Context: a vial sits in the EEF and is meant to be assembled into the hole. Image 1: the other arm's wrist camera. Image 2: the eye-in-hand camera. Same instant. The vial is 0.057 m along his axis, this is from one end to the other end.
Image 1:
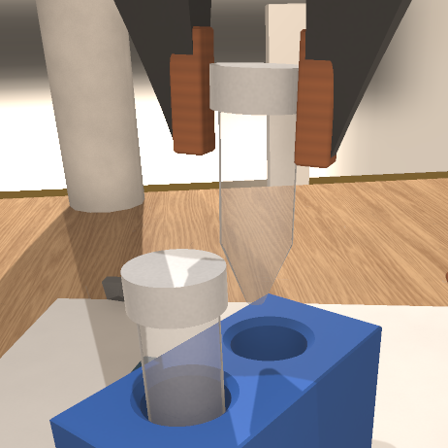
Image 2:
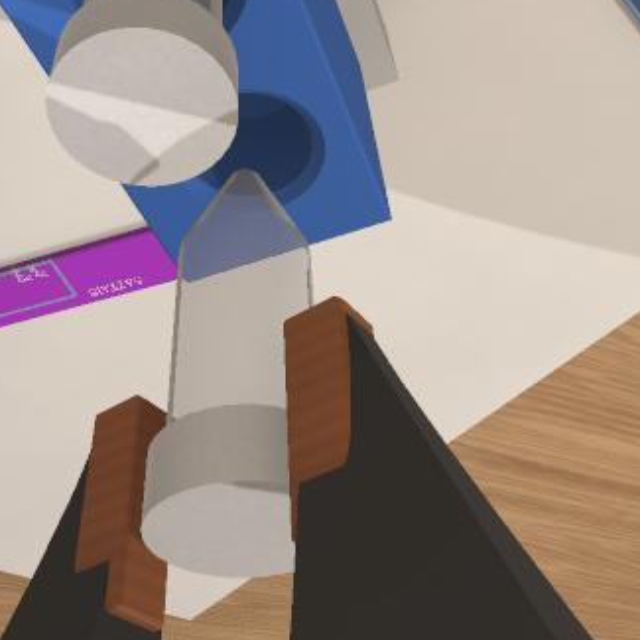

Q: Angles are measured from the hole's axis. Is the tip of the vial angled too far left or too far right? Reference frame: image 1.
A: Too far left
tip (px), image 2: (245, 180)
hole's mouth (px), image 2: (248, 154)
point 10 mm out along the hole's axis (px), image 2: (249, 193)
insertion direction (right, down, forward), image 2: [-0.05, -0.69, 0.72]

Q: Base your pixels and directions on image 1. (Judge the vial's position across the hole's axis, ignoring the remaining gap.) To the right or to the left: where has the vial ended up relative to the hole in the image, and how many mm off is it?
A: To the left, 4 mm

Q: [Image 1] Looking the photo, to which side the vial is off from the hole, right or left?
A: Left
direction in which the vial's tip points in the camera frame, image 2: [-0.03, -0.71, 0.70]
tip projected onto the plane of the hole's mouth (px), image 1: (256, 342)
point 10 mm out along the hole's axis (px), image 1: (268, 304)
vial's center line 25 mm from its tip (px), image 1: (257, 208)
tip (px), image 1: (255, 301)

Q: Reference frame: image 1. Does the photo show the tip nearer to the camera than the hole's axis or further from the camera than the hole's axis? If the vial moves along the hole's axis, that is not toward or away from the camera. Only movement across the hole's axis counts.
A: nearer
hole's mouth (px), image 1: (268, 337)
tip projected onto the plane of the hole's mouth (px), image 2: (243, 131)
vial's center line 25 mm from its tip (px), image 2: (244, 306)

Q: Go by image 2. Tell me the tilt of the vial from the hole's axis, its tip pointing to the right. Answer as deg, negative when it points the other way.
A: 1
